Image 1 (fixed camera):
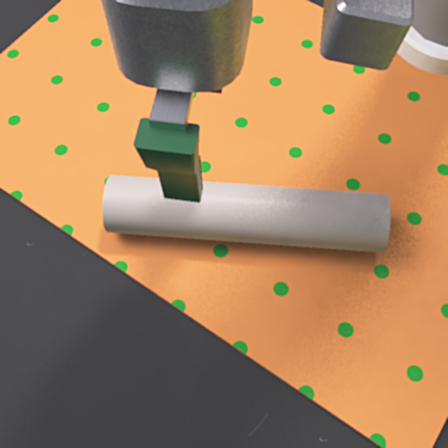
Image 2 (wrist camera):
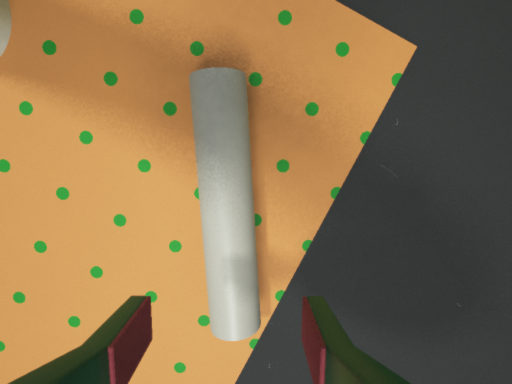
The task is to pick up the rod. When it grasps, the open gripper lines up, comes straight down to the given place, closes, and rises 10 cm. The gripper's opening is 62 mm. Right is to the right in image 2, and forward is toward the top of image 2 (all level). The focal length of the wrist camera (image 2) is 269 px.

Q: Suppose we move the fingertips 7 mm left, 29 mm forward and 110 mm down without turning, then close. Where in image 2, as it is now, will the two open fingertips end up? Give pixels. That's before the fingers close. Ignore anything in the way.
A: (191, 203) and (268, 204)

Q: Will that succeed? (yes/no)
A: yes

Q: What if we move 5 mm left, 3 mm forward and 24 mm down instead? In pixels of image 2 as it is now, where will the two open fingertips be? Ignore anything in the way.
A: (159, 283) and (282, 283)

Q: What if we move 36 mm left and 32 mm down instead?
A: (106, 281) and (223, 281)
